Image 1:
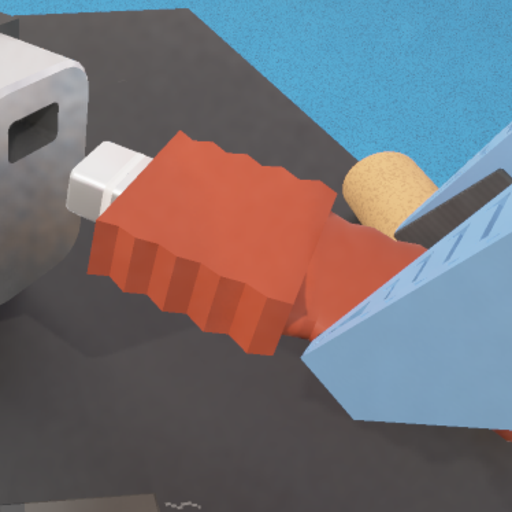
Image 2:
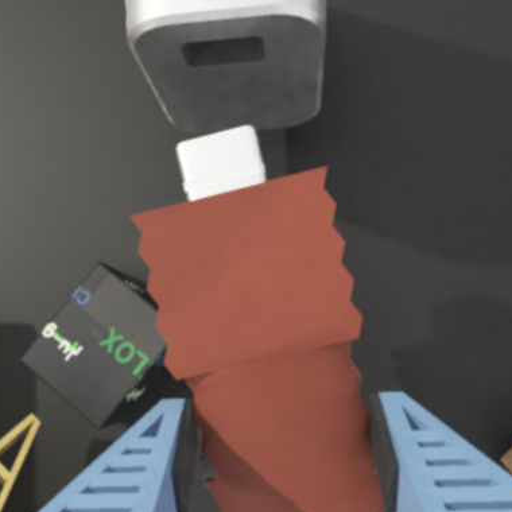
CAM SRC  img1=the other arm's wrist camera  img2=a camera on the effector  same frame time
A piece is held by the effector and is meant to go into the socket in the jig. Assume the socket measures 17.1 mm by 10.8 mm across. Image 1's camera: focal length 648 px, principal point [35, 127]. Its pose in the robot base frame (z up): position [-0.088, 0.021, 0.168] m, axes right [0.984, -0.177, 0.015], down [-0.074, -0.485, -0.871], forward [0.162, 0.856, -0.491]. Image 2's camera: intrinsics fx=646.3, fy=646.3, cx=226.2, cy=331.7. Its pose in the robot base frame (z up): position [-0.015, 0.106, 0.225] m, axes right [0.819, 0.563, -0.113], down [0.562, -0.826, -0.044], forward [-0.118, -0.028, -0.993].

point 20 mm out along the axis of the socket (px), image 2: [227, 146]
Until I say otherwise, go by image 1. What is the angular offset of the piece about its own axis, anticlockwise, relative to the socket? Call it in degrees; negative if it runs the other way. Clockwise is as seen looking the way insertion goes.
-2
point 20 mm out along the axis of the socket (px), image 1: [101, 164]
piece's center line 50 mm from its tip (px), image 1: [324, 274]
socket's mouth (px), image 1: [34, 132]
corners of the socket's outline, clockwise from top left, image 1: [7, 124], [59, 99], [57, 139], [8, 166]
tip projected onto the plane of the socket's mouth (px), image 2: [213, 57]
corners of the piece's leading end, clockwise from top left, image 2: [175, 143], [252, 124], [253, 137], [182, 156]
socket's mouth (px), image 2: [223, 52]
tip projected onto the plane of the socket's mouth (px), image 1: [26, 143]
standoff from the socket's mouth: 18 mm
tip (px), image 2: [216, 140]
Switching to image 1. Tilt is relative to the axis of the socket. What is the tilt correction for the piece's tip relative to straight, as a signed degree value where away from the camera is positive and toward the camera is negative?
+11°
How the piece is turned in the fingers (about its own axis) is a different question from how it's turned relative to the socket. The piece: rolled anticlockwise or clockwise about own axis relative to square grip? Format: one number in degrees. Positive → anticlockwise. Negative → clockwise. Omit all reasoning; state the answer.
0
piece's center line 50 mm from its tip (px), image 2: [270, 371]
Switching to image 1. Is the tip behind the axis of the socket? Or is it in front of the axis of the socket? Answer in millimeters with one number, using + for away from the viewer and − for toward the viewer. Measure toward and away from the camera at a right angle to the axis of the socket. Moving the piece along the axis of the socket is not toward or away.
-1
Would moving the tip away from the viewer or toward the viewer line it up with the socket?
away
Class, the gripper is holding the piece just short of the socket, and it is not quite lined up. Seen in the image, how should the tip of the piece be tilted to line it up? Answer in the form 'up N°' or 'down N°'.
up 3°
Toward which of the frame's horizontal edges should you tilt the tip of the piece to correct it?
Toward the top edge
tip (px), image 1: [86, 173]
